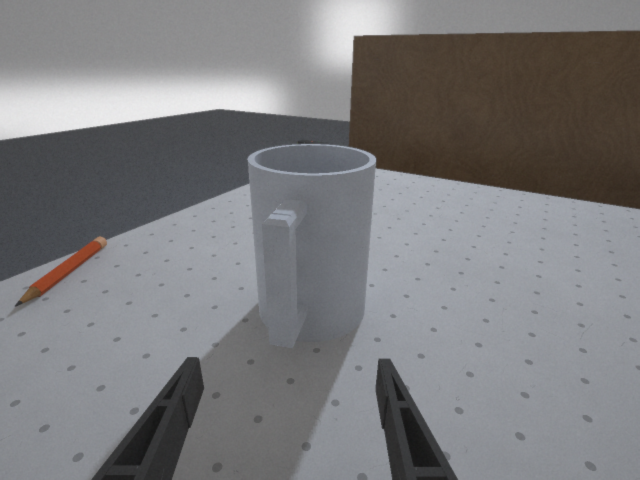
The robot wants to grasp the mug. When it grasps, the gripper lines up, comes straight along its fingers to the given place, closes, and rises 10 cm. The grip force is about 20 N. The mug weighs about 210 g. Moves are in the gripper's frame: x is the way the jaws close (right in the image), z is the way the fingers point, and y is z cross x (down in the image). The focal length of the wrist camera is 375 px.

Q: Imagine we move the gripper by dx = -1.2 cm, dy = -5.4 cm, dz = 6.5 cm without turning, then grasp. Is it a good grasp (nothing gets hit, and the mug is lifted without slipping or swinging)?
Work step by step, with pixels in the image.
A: Open fingertips: [200, 178] and [339, 179]
Their height above the table: 9.7 cm
Way in: clear.
Between the pads: nothing. They close 0.2 cm short of it.
Answer: No.
